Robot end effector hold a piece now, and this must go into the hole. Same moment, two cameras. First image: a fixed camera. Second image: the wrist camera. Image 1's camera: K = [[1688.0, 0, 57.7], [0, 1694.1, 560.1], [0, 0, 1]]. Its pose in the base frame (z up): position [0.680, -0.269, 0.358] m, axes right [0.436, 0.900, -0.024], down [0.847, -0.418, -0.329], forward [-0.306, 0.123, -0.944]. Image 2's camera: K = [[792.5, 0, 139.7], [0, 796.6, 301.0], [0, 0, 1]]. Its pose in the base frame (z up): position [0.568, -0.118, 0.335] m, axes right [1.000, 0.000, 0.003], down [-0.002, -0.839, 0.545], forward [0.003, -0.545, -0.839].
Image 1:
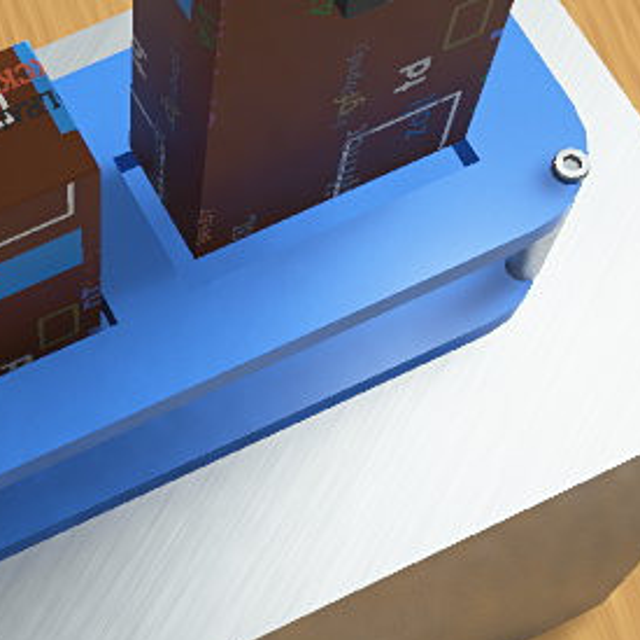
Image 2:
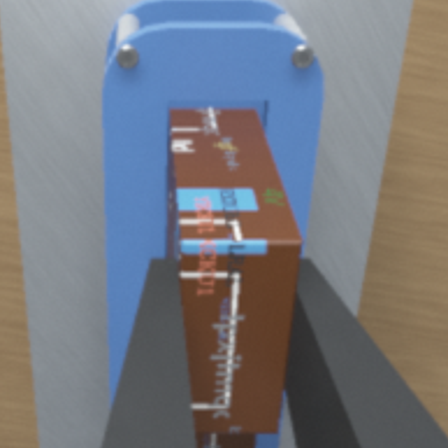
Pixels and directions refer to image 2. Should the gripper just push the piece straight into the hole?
Yes. It's lined up and straight, so guide it straight in.
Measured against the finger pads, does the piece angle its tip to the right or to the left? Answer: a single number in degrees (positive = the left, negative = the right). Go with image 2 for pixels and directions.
0
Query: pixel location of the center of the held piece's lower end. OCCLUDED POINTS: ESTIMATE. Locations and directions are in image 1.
(296, 144)
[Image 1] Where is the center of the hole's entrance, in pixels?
(295, 159)
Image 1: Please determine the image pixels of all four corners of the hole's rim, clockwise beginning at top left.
(112, 158), (397, 34), (480, 160), (189, 291)
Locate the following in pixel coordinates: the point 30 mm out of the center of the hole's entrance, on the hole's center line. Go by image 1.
(325, 8)
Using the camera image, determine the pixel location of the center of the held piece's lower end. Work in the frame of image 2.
(208, 190)
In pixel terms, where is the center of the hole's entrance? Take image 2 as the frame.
(213, 191)
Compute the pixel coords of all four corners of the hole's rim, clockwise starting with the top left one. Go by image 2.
(167, 100), (268, 100), (253, 270), (164, 270)
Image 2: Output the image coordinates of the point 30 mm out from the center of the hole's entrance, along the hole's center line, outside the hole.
(225, 258)
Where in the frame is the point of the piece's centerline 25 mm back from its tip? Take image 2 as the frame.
(217, 245)
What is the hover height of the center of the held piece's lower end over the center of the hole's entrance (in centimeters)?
0.11
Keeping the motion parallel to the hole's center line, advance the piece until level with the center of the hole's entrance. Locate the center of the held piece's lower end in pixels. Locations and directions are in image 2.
(207, 188)
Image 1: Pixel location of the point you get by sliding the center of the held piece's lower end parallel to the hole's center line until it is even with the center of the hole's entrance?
(295, 150)
